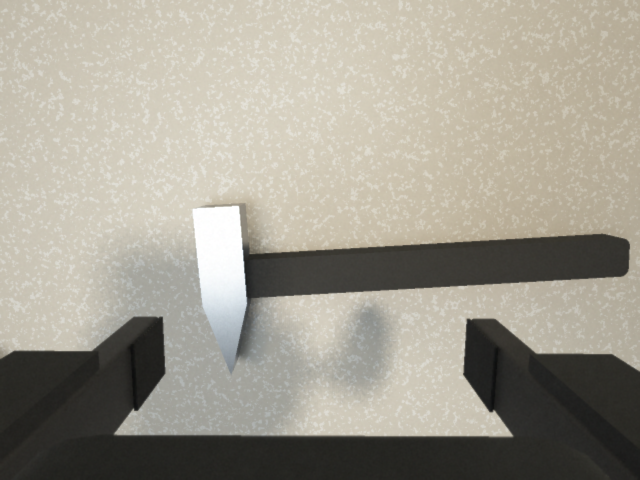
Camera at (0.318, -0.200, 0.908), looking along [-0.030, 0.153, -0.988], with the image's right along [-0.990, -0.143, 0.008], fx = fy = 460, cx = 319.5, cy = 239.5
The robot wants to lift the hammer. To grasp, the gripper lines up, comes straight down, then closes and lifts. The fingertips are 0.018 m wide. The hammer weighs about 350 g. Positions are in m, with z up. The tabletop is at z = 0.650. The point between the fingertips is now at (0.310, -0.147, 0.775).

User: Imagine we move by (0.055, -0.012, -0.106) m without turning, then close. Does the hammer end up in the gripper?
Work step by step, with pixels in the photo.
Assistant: Open fingertips: (127, 232) and (301, 233)
Their height above the table: 0.019 m
Way in: clear.
The fingers overlap it by 0.005 m from their tips.
Width at the pads: 0.024 m
Once gripped, the pads press on it head-on.
Weight: about 350 g
Center of mass: (253, 271), 0.027 m horizontally from the middle of where it's gripped
The pads can hold that.
Answer: Yes
